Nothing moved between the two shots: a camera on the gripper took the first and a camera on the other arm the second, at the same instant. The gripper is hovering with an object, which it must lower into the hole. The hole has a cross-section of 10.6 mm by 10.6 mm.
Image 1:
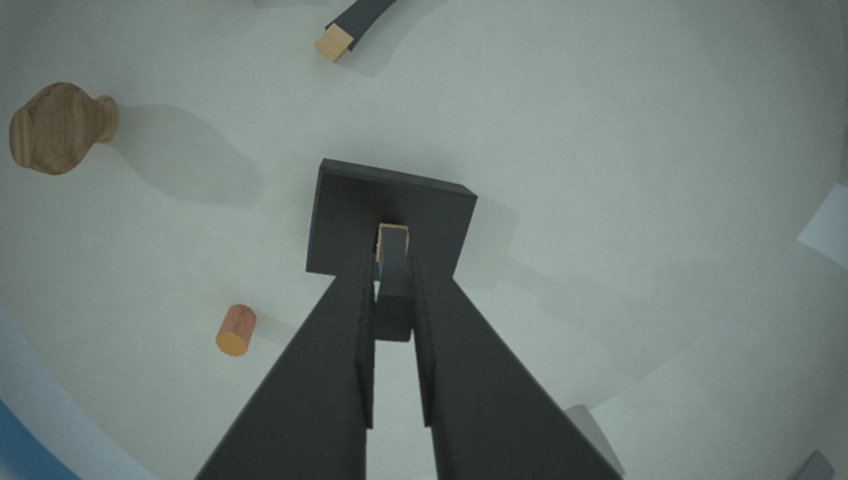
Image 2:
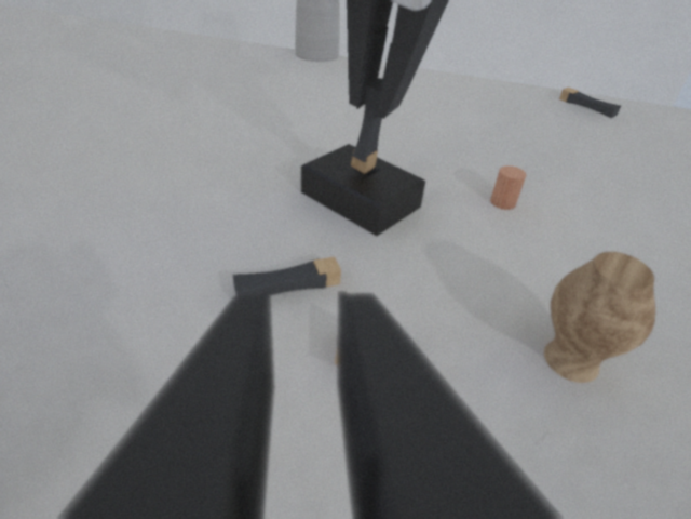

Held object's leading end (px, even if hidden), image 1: x=392, y=237
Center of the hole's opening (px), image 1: x=388, y=242
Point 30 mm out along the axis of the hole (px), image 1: x=401, y=287
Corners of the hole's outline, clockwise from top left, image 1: x=377, y=226, x=406, y=230, x=400, y=257, x=371, y=253
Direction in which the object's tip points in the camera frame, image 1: [-0.09, -0.37, 0.92]
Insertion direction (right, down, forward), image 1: [-0.20, -0.38, 0.90]
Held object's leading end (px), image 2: x=362, y=166
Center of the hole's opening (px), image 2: x=366, y=169
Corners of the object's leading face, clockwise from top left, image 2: x=351, y=165, x=360, y=160, x=373, y=167, x=364, y=173
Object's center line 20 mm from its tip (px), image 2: x=369, y=133
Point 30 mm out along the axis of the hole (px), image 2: x=371, y=117
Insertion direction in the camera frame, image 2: [-0.06, 0.76, 0.65]
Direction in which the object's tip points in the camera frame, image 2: [-0.15, 0.70, 0.70]
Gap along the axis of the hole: 3 mm
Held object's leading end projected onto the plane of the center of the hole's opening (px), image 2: x=362, y=171
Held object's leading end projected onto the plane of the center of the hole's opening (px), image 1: x=390, y=233

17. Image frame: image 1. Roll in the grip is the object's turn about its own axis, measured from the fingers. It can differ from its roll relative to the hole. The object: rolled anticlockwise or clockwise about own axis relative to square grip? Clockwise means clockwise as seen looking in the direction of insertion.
Clockwise

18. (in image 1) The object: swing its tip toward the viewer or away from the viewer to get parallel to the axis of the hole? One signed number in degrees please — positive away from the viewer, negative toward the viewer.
-2.8

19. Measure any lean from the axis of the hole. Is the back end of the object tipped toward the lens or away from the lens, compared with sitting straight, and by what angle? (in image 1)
Toward the lens, 2.8°

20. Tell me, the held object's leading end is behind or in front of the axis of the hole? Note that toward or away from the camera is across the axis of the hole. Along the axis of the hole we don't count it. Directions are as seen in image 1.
In front

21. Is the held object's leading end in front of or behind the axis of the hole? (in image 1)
In front

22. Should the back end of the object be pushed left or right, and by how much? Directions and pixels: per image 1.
Right, 6.4°

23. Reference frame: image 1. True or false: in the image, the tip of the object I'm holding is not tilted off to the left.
True

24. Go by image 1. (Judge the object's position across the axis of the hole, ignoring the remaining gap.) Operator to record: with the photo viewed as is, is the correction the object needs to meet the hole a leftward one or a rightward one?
Leftward

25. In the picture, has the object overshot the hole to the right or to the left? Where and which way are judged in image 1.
It has overshot to the right.

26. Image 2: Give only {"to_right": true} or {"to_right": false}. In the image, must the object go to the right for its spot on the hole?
{"to_right": true}

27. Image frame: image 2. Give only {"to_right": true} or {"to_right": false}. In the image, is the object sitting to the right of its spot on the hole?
{"to_right": false}
